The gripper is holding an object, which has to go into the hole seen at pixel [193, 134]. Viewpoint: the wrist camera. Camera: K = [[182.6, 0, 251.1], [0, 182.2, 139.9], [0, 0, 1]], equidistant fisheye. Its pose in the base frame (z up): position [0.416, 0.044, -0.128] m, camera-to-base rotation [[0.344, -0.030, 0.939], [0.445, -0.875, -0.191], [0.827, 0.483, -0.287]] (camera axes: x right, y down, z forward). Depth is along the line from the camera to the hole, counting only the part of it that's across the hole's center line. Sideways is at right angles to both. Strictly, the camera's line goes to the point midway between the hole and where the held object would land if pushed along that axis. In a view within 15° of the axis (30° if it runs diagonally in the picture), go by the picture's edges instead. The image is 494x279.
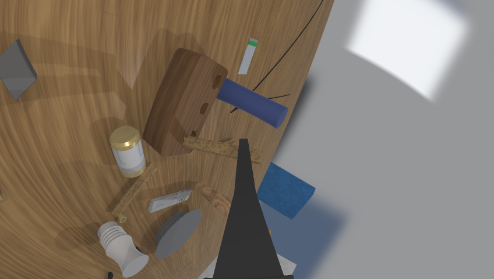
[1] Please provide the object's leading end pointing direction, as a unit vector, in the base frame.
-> [-0.04, -0.32, -0.94]
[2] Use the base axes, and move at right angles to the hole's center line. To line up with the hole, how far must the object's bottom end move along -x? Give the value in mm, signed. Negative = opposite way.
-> -9.3
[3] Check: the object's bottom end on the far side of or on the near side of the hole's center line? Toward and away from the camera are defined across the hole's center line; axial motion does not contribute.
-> Near side
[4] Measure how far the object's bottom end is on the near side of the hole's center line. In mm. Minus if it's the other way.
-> 6.4
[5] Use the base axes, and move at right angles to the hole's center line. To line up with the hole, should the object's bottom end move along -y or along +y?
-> +y
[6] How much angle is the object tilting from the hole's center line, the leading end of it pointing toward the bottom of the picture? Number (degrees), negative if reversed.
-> 18
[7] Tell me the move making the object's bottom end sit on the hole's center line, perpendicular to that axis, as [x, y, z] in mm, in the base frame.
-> [9.3, 5.8, 0.0]
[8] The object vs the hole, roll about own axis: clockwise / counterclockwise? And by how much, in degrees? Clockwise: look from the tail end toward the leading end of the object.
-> Unclear from this view: somewhere between 8° clockwise and 29° counterclockwise. A closer look or another angle would help.
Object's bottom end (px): x=186, y=141
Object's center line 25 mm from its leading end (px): x=209, y=146
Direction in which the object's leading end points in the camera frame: [-0.94, -0.17, 0.29]
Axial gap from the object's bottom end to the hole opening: 2.2 mm
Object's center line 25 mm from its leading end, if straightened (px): x=206, y=155
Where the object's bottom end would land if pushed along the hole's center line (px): x=184, y=140
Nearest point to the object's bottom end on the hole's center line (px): x=194, y=135
